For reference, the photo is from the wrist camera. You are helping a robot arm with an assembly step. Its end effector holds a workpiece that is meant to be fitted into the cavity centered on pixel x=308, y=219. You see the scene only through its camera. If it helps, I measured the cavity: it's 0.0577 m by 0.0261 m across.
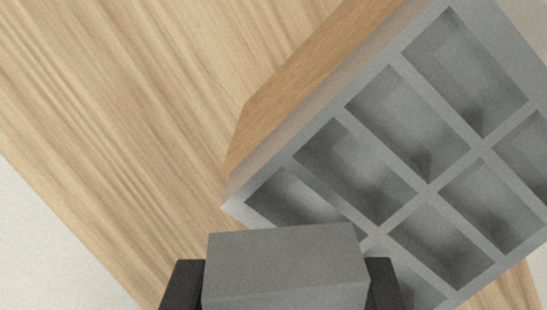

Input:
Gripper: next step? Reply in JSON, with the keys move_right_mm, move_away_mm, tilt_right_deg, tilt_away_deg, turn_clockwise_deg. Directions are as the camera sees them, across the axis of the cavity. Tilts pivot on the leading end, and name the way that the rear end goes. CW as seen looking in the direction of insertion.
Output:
{"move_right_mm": 11.8, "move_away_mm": 2.7, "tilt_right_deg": -6, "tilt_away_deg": -7, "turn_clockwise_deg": 42}

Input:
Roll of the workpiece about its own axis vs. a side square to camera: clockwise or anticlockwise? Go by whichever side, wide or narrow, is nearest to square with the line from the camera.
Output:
clockwise
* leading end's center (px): x=281, y=247
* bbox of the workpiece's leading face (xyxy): [211, 221, 348, 273]
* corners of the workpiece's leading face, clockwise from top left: x=211, y=232, x=348, y=221, x=343, y=260, x=215, y=273
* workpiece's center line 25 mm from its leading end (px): x=287, y=303
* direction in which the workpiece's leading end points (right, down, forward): [-0.18, -0.47, 0.87]
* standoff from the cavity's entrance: 21 mm
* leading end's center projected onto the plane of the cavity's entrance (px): x=283, y=215
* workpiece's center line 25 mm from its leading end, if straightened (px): x=279, y=297
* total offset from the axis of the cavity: 12 mm
